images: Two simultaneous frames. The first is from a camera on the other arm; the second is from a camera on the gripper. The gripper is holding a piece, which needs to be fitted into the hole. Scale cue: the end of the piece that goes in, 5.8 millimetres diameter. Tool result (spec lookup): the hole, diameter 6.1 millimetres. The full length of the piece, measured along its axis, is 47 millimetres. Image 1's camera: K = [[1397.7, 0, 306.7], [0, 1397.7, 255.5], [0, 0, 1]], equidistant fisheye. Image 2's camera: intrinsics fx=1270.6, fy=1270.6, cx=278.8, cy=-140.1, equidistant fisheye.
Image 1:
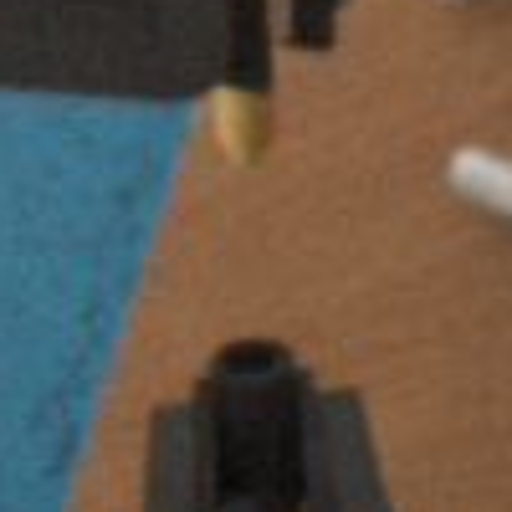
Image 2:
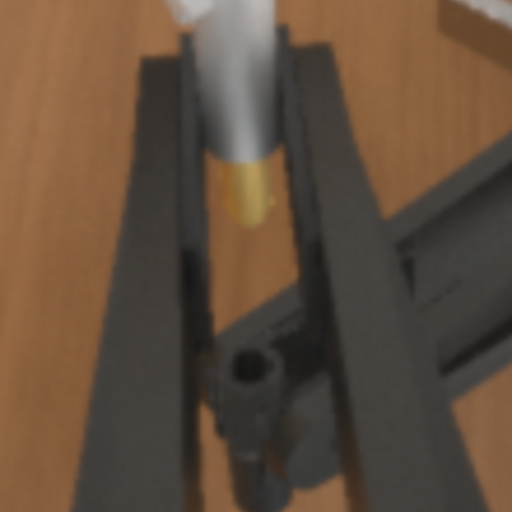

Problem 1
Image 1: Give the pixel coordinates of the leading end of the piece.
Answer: (249, 161)
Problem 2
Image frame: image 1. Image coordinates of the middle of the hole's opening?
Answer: (251, 357)
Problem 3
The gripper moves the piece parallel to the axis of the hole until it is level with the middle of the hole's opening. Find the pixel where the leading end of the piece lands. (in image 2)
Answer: (260, 350)
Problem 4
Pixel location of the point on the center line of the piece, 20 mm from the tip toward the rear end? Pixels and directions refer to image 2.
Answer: (239, 92)
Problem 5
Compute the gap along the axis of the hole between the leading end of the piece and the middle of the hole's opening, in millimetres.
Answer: 24.0
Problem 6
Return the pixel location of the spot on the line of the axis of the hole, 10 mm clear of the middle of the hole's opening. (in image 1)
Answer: (244, 275)
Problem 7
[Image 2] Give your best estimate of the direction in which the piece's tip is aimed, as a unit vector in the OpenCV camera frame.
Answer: [0.05, 0.91, 0.40]
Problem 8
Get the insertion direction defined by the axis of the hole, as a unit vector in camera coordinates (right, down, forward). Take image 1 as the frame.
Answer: [0.05, 0.88, 0.47]
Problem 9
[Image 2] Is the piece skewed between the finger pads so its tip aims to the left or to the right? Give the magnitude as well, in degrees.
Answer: 0.1° left
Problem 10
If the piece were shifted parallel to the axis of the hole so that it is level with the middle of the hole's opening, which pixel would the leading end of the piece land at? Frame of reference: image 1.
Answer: (266, 371)
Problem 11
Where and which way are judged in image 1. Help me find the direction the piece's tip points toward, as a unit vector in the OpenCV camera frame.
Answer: [0.04, 0.88, 0.48]
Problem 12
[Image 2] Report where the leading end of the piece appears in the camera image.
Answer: (249, 221)
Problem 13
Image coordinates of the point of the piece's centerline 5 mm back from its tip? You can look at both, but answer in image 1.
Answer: (246, 113)
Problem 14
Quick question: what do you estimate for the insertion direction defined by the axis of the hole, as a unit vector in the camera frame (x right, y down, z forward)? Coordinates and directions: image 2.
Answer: [0.05, 0.91, 0.42]
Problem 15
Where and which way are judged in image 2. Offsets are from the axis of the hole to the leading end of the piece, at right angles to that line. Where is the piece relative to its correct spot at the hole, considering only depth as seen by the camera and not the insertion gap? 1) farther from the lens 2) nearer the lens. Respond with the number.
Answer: 1
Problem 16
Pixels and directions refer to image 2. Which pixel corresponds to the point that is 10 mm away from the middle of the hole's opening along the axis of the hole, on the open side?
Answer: (244, 316)
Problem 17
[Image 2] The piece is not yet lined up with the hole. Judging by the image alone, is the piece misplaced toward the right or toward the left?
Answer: Toward the right
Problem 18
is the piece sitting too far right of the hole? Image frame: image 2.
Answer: yes
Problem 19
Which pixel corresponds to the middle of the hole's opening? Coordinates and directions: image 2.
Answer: (249, 366)
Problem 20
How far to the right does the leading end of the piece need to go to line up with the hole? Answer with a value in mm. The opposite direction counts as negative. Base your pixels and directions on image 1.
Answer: -1.5
